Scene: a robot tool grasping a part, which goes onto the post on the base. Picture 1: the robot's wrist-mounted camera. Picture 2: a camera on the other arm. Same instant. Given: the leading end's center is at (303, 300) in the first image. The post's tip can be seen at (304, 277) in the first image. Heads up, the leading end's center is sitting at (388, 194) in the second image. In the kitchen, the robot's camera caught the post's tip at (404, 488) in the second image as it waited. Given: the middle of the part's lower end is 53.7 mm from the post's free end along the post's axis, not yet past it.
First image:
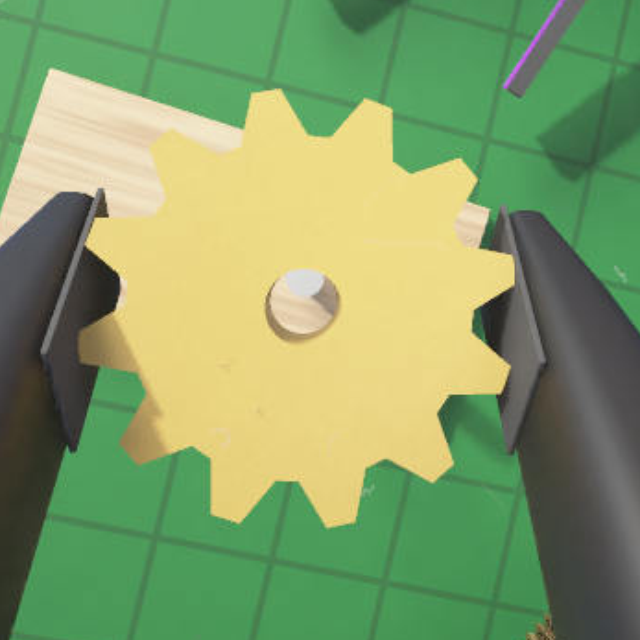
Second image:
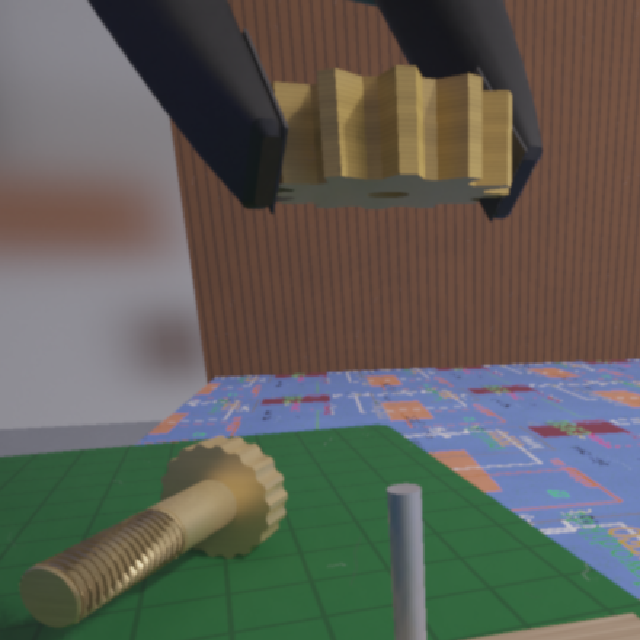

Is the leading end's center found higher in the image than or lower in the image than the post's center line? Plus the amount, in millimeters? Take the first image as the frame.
Lower, 1.4 mm

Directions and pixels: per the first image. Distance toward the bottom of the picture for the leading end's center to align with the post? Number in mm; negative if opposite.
-1.4

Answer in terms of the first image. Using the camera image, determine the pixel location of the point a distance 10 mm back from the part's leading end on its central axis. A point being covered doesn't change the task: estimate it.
(303, 305)

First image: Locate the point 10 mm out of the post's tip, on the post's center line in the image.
(304, 279)

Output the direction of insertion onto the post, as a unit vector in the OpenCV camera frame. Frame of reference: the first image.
[-0.11, 0.03, 0.99]

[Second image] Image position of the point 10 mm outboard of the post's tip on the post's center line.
(402, 440)

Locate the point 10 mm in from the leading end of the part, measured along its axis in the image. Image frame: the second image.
(385, 129)

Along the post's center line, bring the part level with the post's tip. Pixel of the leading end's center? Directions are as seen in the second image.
(401, 487)

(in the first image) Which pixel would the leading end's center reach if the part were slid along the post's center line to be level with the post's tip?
(304, 285)
